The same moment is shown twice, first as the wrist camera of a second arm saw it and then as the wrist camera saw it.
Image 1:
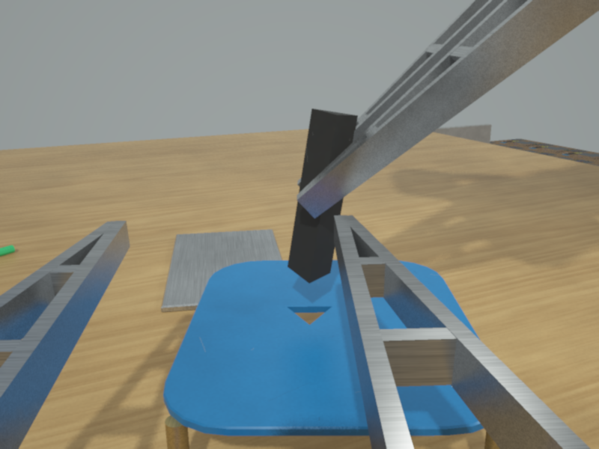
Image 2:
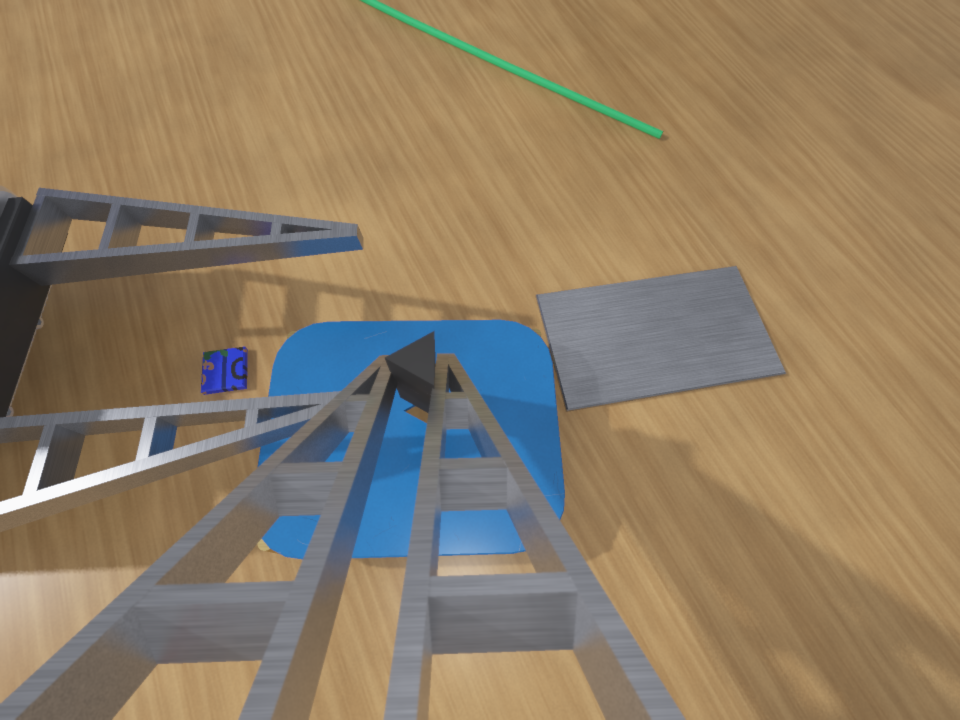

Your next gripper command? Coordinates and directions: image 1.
Tilt the gripped piece's upper end 9° to the left and 2° toward the viewer, pivoting on its tip. Then push it straight in.
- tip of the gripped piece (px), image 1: (309, 274)
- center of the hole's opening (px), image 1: (309, 312)
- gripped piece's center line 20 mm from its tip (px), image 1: (319, 211)
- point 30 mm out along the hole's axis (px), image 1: (308, 220)
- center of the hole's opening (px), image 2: (427, 410)
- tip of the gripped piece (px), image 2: (424, 397)
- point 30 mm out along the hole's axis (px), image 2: (420, 377)
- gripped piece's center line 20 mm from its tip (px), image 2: (422, 384)
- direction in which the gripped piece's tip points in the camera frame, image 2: [-0.07, 0.26, 0.96]
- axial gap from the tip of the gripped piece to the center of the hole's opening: 13.0 mm
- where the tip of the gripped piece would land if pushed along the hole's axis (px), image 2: (426, 410)
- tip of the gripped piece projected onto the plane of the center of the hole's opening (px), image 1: (309, 312)
